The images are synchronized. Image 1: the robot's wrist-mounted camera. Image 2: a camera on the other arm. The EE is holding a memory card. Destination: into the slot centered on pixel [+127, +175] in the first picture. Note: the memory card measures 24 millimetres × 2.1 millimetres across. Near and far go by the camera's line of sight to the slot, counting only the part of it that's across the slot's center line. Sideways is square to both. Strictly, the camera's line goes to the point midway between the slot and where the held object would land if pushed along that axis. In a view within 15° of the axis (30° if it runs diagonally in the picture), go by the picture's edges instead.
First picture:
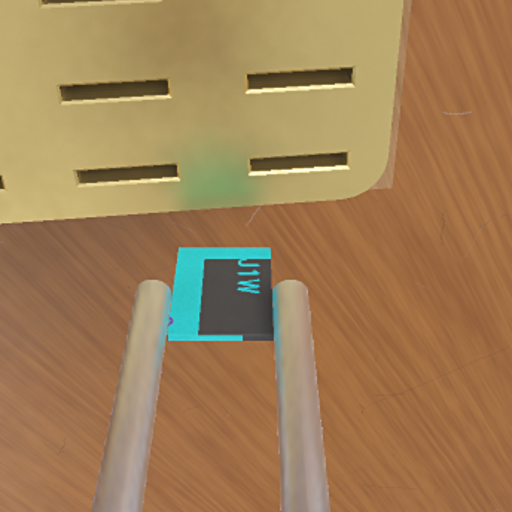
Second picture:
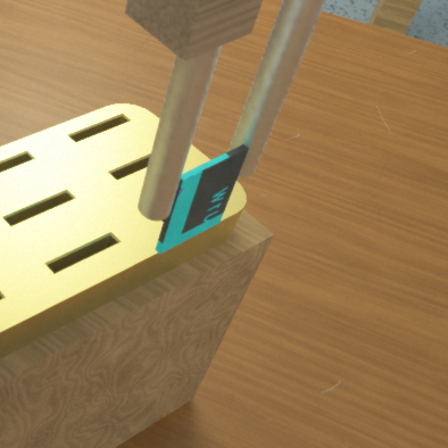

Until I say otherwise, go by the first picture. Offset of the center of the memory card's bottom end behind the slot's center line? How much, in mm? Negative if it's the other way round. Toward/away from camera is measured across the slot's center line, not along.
15.6

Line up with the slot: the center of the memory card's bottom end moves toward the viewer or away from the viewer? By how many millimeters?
toward, 15.6 mm

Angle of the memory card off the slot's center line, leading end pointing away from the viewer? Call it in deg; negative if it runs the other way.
-2

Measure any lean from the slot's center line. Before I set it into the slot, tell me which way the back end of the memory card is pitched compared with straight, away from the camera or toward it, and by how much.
Away from the camera by 2°

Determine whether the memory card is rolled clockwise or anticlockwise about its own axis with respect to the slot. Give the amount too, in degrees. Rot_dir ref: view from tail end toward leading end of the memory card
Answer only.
clockwise, 2°

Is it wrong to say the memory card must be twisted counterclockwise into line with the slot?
No
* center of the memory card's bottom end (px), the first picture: [224, 250]
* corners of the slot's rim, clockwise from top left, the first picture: [76, 172], [176, 165], [177, 178], [78, 185]
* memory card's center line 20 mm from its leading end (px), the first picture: [222, 301]
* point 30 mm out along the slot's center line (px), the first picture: [118, 241]
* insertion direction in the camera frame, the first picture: [-0.08, -0.57, 0.82]
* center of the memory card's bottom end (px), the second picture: [187, 236]
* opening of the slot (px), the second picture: [83, 252]
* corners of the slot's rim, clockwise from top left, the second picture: [46, 263], [110, 233], [118, 241], [54, 272]
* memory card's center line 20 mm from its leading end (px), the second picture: [203, 191]
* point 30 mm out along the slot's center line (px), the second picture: [100, 181]
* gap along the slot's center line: 11.4 mm
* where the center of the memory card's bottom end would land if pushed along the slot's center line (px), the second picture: [178, 261]
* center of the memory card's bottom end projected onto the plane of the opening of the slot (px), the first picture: [222, 226]
